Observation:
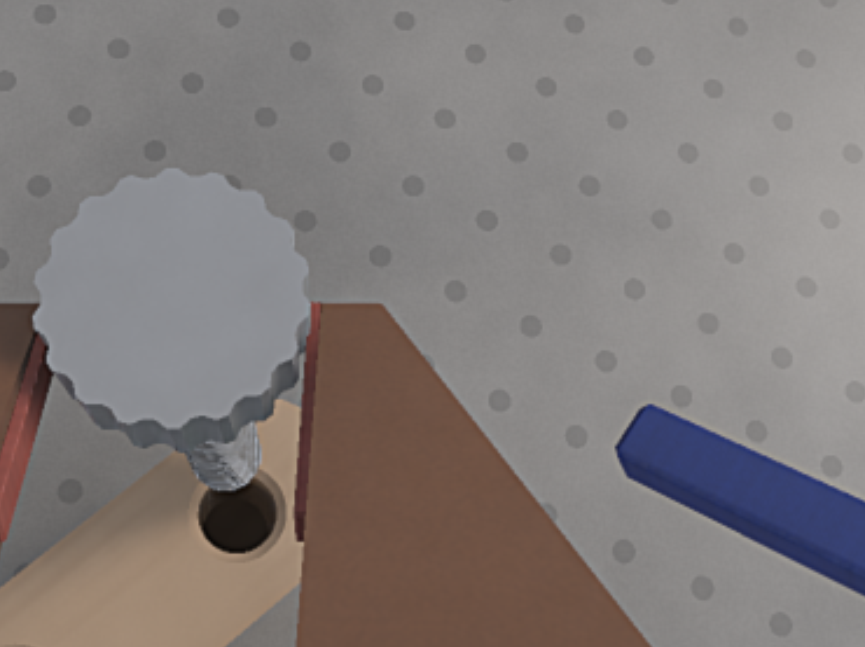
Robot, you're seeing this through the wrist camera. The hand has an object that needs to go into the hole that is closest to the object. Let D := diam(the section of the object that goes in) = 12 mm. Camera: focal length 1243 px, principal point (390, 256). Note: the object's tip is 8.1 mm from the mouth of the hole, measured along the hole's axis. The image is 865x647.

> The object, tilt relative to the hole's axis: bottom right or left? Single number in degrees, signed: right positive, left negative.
4
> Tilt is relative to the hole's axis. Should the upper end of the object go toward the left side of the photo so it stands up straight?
No
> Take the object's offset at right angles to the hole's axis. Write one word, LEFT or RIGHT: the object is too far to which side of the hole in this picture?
LEFT
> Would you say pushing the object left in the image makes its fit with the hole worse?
Yes
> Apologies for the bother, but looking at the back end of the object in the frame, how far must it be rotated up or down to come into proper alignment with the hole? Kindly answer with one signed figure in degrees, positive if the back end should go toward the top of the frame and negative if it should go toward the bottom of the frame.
-5°
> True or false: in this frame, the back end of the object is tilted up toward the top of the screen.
True
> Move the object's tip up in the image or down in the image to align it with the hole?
down
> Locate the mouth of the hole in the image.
(237, 513)
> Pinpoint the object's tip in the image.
(225, 456)
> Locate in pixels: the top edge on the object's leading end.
(227, 422)
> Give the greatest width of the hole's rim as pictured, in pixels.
81 px
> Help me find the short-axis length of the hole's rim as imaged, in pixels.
78 px
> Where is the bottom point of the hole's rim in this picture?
(236, 553)
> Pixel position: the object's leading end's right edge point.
(260, 456)
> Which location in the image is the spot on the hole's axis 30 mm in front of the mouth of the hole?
(240, 496)
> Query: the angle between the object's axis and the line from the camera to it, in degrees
13°
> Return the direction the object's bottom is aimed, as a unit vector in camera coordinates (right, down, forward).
[-0.06, 0.36, 0.93]
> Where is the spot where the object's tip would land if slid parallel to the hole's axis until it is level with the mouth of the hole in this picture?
(225, 462)
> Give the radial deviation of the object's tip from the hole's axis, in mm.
8.9 mm
